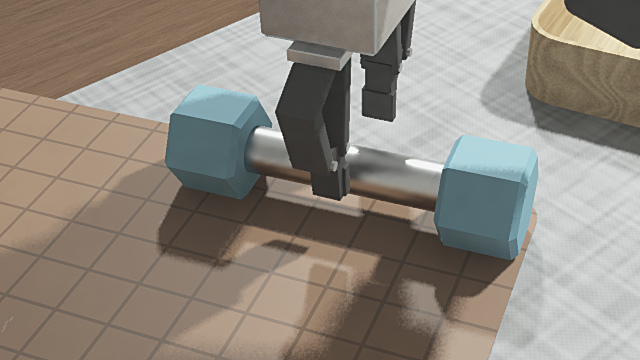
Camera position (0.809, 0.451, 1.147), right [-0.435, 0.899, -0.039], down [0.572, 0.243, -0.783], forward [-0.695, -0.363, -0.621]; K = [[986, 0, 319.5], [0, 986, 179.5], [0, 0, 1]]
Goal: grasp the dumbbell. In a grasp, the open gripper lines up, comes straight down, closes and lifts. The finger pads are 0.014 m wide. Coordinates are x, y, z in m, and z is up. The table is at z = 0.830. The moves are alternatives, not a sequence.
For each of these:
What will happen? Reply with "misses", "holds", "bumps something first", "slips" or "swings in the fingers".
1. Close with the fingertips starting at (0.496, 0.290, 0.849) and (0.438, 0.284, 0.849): holds
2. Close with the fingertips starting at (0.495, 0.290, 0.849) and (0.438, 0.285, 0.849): holds
